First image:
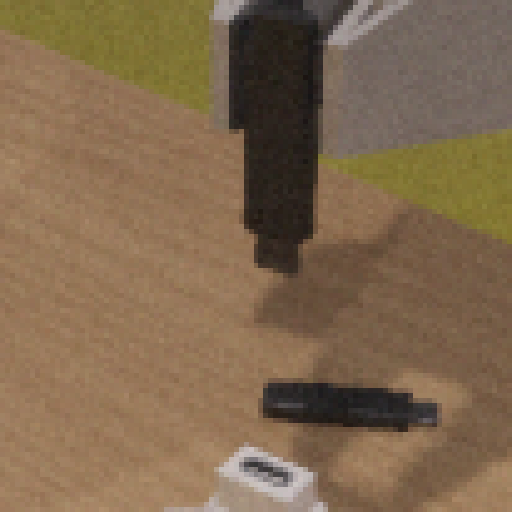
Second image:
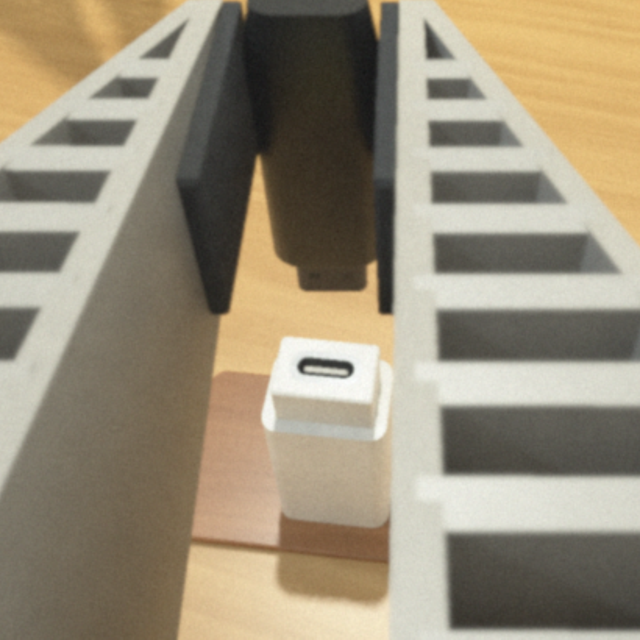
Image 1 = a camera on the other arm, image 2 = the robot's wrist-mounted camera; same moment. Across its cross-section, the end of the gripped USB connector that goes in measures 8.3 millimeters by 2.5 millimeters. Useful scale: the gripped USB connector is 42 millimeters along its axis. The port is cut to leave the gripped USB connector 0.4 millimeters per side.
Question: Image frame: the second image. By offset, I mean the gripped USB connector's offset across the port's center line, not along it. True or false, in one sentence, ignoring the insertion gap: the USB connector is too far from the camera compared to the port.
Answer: False, it is not too far from the camera.
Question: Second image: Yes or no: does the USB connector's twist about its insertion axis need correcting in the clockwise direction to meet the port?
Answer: Yes
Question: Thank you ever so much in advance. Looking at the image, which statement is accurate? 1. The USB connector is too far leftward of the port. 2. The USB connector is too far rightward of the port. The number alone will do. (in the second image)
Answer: 2
